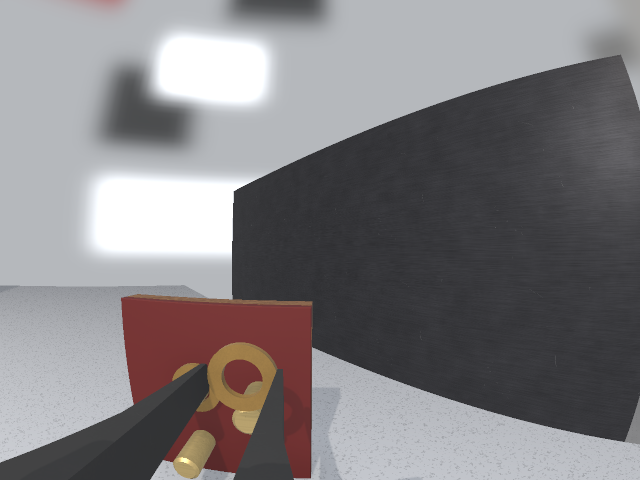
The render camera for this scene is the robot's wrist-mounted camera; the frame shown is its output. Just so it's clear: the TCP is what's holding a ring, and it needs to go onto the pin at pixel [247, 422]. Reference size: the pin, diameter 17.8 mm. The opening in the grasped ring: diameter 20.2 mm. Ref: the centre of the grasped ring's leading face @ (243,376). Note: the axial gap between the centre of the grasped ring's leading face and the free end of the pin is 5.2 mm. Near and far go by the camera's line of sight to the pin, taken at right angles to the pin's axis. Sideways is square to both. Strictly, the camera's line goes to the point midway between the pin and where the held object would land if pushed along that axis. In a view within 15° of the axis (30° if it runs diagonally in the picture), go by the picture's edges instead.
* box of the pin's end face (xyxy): [234, 412, 260, 433]
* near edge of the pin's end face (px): (252,413)
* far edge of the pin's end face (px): (242,431)
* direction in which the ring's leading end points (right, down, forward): [0.00, 0.05, 1.00]
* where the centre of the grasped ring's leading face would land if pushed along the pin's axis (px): (246,372)
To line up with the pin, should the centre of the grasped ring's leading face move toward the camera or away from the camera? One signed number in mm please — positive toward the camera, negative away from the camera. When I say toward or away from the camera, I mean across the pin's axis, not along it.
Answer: -28
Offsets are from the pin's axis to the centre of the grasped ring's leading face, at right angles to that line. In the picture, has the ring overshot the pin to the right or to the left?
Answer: It has overshot to the left.
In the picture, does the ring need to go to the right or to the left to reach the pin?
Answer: It needs to go to the right.
